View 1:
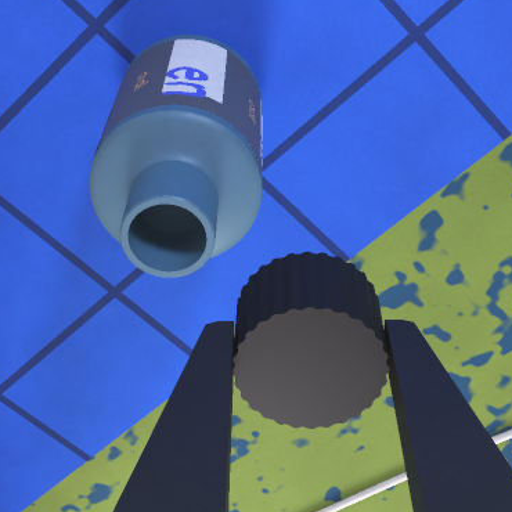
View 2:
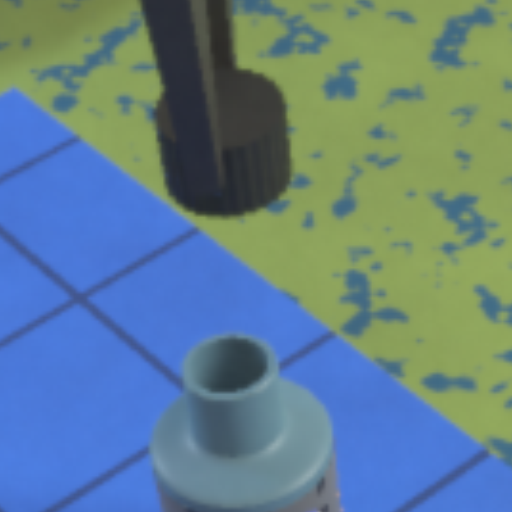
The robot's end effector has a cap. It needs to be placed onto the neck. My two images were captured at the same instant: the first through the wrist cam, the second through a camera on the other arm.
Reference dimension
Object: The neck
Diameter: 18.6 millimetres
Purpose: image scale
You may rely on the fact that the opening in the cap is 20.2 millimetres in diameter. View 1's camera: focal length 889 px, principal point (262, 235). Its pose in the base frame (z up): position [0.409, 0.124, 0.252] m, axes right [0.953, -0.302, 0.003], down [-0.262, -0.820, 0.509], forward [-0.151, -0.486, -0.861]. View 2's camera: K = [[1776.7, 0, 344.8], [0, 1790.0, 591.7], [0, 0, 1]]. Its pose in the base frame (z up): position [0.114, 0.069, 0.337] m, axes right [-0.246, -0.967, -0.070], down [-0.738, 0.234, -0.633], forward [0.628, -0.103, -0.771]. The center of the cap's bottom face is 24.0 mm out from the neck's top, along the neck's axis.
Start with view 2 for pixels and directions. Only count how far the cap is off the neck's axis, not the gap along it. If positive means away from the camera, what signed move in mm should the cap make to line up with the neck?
-25.5 mm
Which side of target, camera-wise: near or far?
Far.
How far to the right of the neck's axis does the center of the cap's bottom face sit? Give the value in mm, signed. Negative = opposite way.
5.6
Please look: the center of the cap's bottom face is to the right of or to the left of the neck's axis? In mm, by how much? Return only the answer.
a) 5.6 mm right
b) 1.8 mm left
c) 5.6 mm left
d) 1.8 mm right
a
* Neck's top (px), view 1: (167, 238)
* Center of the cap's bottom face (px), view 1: (307, 311)
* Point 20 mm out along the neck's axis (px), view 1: (157, 297)
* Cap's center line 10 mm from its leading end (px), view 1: (309, 348)
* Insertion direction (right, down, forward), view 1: [0.00, -0.51, 0.86]
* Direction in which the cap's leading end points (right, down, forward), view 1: [0.02, -0.52, 0.85]
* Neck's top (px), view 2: (228, 365)
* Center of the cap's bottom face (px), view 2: (228, 176)
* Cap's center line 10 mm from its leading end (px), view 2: (222, 132)
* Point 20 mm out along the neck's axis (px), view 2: (215, 284)
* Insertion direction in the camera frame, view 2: [0.07, 0.63, 0.77]
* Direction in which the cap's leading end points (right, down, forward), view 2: [0.06, 0.62, 0.78]
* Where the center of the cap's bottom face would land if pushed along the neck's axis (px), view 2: (243, 273)
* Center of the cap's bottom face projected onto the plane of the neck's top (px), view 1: (302, 239)
